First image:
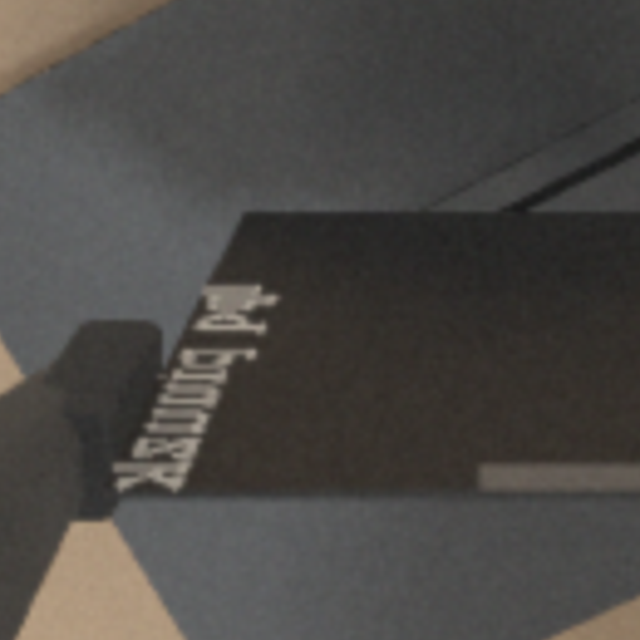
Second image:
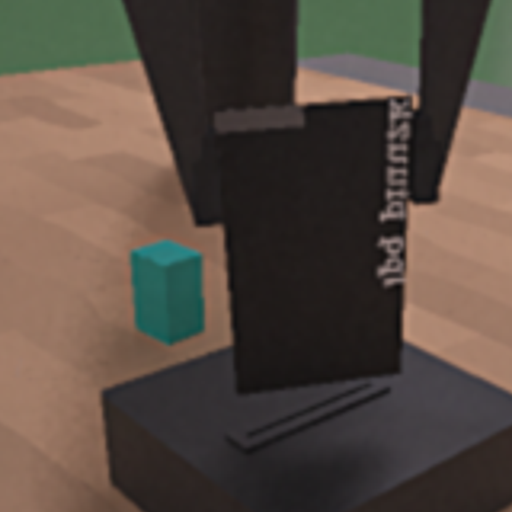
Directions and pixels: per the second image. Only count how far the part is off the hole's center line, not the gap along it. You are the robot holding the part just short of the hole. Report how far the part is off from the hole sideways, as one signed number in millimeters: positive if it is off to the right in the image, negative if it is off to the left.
+2.1 mm
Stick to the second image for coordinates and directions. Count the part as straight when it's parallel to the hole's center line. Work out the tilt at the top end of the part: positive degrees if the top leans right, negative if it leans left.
-3°
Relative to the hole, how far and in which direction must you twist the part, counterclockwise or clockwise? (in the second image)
Twist it 29° counterclockwise.
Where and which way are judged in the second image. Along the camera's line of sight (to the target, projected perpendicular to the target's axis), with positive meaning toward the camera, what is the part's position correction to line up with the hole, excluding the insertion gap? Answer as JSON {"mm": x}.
{"mm": -5.4}
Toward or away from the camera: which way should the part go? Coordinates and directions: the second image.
Away from the camera
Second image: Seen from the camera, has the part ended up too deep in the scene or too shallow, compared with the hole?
Too shallow
